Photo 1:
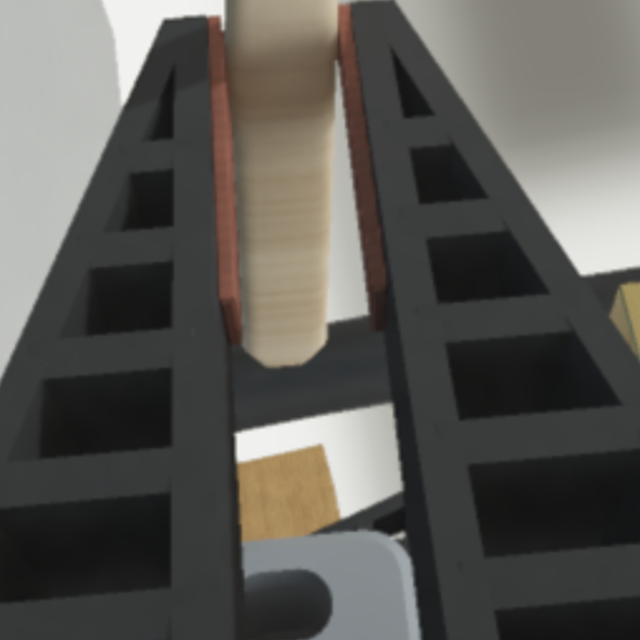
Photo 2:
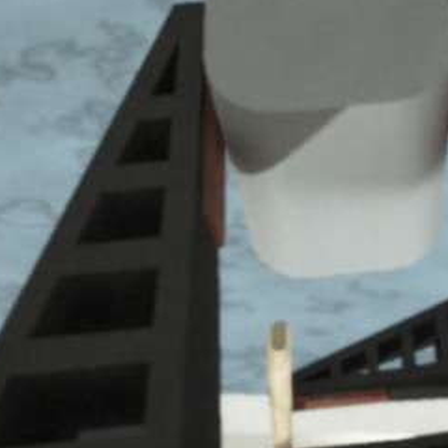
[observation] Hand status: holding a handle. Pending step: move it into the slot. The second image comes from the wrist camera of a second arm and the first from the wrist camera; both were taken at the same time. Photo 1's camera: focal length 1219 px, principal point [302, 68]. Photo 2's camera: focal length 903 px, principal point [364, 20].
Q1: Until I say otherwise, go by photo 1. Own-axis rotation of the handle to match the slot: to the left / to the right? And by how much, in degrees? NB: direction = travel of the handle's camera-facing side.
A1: 2° left
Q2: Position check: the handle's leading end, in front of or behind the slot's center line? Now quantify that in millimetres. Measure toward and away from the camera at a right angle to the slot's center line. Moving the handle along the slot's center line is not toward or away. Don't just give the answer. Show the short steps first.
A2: Photo 1: leading end at [284, 355], slot at [280, 606]
Photo 2: leading end at [278, 336], slot at [324, 144]
Let g be the gap along the axis, d the offset away from photo 1's camera, and s the offset to the right in photo 1
s ≈ 5.7 mm
In photo 1 it looks 26.1 mm out along the axis: 0.26 g + 0.96 d - 0.05 s = 26.1
In photo 2 it looks 34.4 mm out along the axis: 0.53 g - 0.1 d + 0.84 s = 34.4
Solving: g = 58.1 mm, d = 11.8 mm
So: 11.8 mm behind
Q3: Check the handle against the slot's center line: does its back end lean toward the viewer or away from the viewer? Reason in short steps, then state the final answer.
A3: If it were straight, the handle would be seen about 25° from end-on
It's seen about 30° from end-on
Its back end leans 30 - 25 = 5° away from the viewer, so its leading end points toward the viewer
So: away
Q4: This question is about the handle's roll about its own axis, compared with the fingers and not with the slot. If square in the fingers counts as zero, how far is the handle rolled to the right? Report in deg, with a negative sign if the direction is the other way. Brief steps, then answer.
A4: Across its leading end, its midline runs from [259, 357] to [309, 353]
Square in the fingers, that would run from [259, 357] to [309, 354]
So it's rolled about 2° to the right
So: 2
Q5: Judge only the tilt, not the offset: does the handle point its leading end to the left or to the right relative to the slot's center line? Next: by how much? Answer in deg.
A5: 4° left
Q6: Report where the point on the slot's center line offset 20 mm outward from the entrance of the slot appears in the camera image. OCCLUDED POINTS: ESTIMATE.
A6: [272, 565]
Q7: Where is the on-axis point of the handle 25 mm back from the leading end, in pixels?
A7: [283, 229]
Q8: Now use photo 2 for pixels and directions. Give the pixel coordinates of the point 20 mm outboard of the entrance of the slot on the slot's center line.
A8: [332, 211]
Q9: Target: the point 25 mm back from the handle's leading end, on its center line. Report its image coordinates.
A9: [280, 387]
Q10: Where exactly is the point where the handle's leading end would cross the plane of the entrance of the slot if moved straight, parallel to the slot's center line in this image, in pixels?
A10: [237, 180]
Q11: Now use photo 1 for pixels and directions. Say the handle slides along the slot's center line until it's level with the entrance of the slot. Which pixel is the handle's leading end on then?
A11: [304, 519]
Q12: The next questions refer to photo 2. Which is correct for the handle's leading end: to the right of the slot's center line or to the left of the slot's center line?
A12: left
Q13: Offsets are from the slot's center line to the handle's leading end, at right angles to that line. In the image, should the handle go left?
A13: No
